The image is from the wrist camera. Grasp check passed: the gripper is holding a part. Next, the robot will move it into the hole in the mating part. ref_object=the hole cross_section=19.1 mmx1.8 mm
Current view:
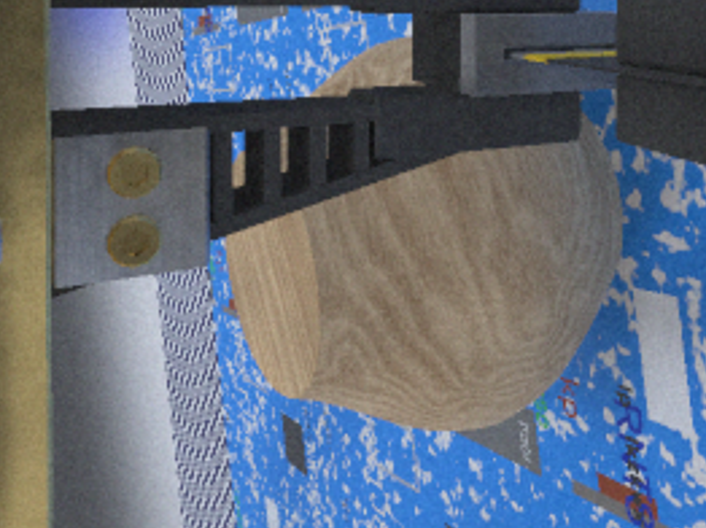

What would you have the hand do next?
It's lined up and straight, so slide it straight in.
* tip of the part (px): (566, 52)
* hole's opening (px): (565, 52)
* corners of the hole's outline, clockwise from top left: (506, 48), (621, 44), (621, 56), (505, 61)
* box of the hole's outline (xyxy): [505, 44, 621, 61]
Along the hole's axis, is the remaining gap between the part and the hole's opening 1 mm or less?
yes
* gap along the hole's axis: 0.0001 m
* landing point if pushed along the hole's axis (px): (565, 52)
